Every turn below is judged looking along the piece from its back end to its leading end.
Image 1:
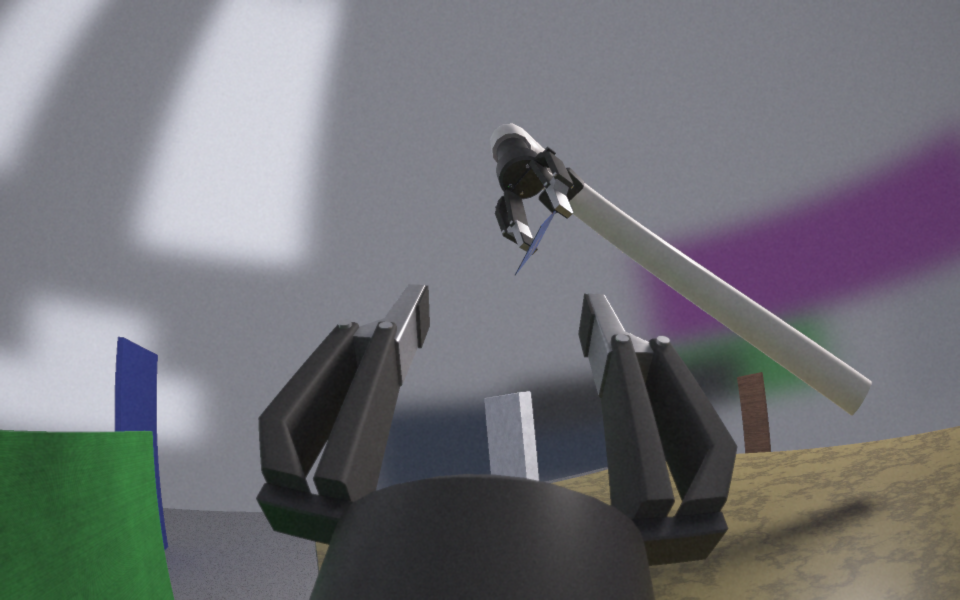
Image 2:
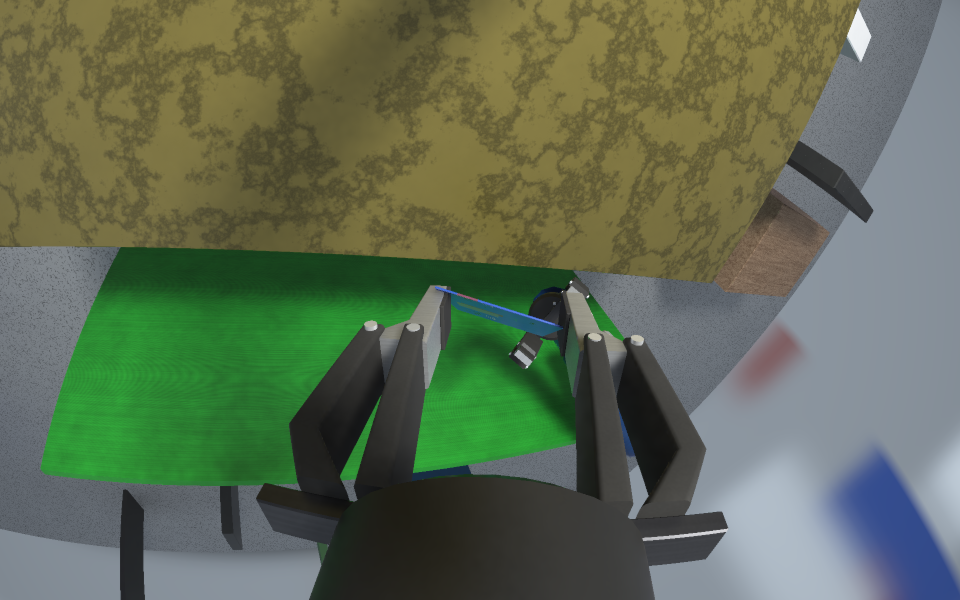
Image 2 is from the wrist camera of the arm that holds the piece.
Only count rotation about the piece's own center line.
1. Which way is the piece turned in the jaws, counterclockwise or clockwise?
clockwise
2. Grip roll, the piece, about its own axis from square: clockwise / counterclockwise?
clockwise
